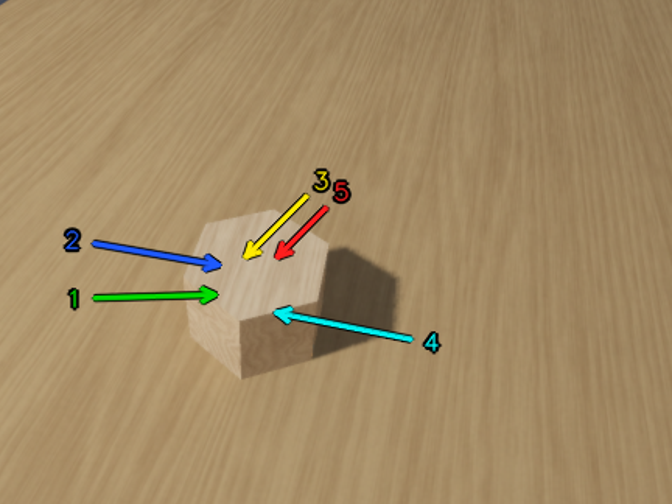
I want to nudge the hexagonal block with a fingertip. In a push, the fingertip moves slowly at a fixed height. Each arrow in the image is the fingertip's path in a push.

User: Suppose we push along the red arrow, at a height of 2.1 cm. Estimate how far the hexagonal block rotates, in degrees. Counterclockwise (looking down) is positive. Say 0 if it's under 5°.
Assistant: 0
